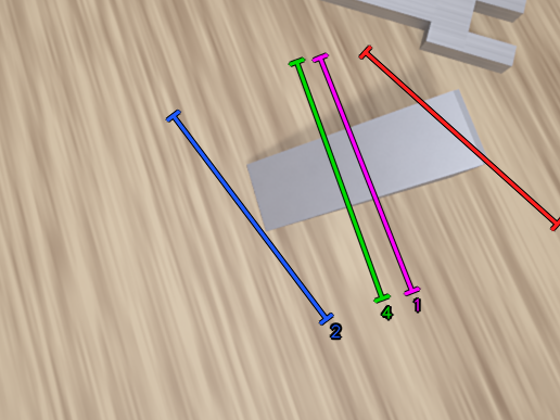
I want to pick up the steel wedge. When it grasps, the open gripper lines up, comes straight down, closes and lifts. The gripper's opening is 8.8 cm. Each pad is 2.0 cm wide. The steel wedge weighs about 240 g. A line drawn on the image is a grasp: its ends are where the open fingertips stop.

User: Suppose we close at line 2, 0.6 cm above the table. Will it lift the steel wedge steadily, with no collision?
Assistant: No
